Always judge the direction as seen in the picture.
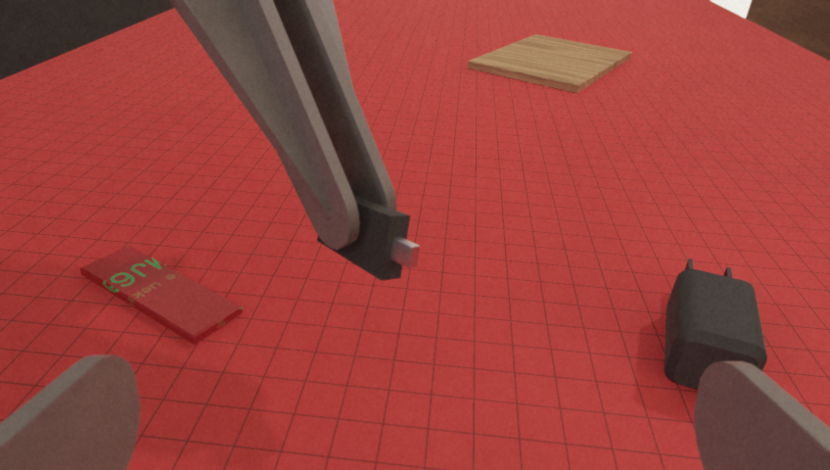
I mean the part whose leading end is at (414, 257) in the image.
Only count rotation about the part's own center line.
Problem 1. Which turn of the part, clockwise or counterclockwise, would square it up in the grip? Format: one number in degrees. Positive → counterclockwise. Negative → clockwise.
16
